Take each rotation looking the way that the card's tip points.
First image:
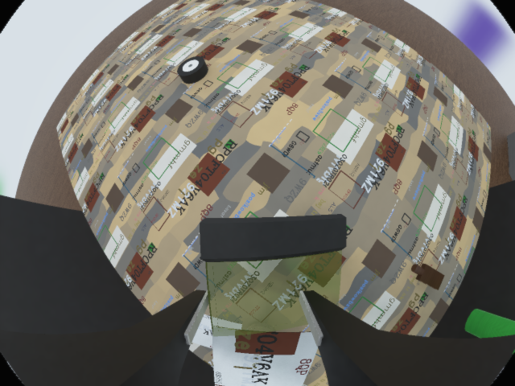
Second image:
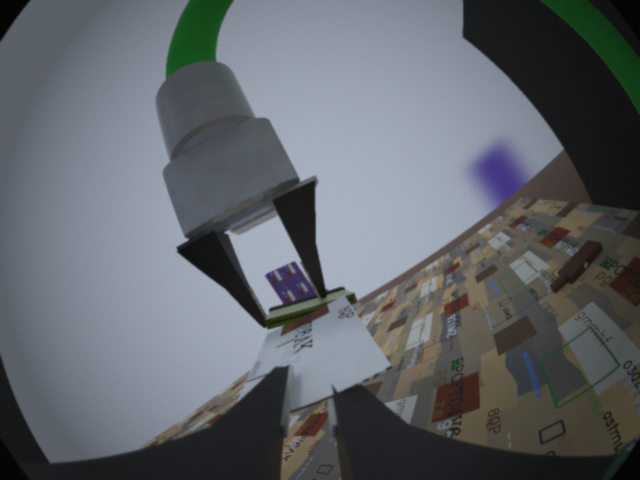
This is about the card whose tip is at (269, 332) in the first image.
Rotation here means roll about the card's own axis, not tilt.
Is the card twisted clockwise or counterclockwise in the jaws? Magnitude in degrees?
counterclockwise, 27°

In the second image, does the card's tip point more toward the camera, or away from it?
away
